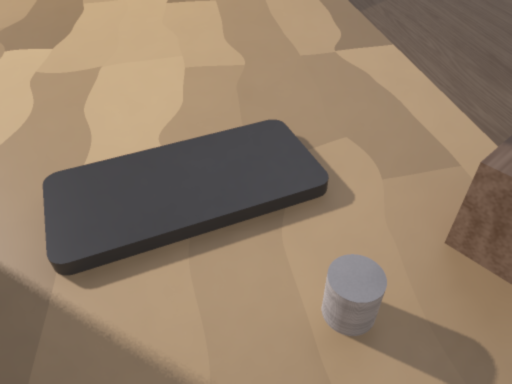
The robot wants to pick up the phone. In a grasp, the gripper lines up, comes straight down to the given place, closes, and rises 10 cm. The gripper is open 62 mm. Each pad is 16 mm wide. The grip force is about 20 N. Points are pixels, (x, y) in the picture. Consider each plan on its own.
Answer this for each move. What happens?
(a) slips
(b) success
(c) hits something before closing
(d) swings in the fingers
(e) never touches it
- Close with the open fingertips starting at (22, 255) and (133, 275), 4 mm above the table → a
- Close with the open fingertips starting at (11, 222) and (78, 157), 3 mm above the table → a
